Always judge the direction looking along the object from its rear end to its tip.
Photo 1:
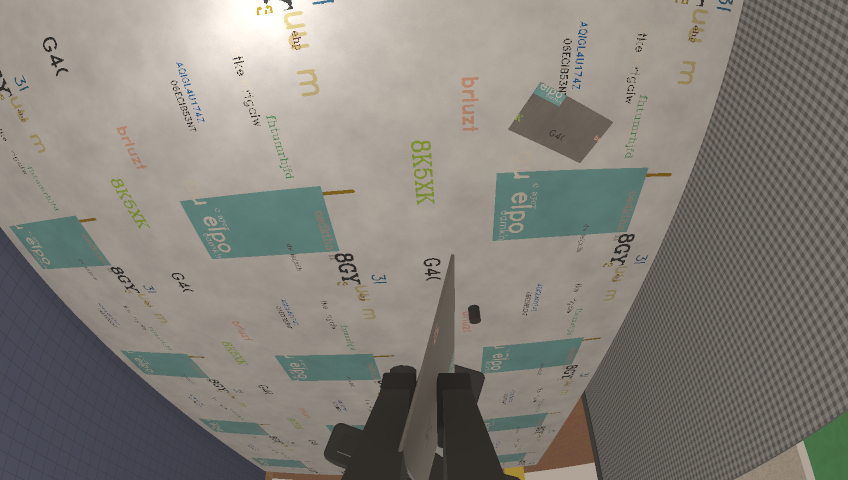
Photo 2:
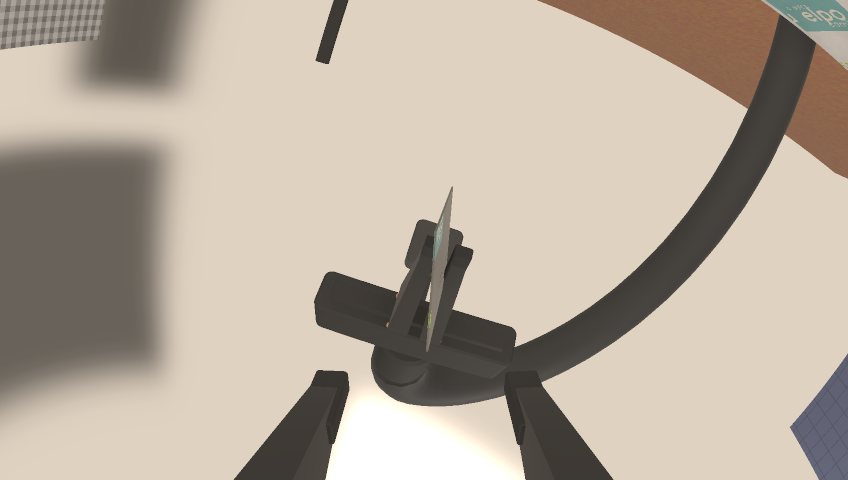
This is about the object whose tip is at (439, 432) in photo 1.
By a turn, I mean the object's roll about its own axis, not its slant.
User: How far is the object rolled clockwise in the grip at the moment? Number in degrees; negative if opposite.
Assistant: +13

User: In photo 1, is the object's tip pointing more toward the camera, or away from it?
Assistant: away

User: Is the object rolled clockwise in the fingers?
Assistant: yes
